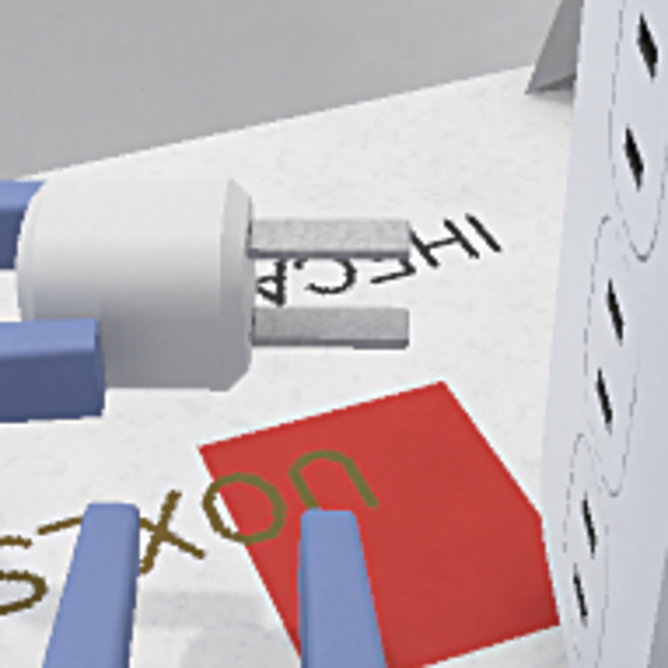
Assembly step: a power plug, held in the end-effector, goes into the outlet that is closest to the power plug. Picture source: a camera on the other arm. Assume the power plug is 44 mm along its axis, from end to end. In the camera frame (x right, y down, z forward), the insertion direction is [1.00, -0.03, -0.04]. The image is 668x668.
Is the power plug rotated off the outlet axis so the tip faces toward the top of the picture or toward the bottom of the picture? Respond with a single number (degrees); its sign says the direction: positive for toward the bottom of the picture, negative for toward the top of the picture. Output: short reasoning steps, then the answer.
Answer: Tip at [410, 284]
30 mm back along its center line: [154, 282]
If it were straight, that would be at [152, 292]
The difference has a component of 10.3 px toward the top of the picture
At about 8.5 px/mm, that's 10.3 / 8.5 = 1.2 mm
Its back end leans asin(1.2 / 30) = 2° that way, so its tip points toward the bottom of the picture
=> 2

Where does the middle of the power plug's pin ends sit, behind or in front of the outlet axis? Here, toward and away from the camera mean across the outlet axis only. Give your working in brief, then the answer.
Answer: Tip at [410, 284], outlet at [609, 357]
Gap along the axis ≈ 21.4 mm
Pushed straight in, it lands at [595, 279]
Its miss has a component of 10.8 px away from the viewer
Scale that way ≈ 1.73 px/mm
Offset = 10.8 / 1.73 = 6.2 mm
=> Behind

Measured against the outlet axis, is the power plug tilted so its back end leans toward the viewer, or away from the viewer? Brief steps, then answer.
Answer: If it were straight, the power plug would be seen about 86° from end-on
It's seen about 89° from end-on
Its back end leans 89 - 86 = 3° away from the viewer, so its tip points toward the viewer
=> Away

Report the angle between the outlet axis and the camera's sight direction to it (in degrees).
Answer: 79

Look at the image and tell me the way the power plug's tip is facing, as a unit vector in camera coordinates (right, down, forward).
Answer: [1.00, 0.01, -0.10]

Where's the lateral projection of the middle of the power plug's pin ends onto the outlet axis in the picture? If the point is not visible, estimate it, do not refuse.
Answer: [416, 362]
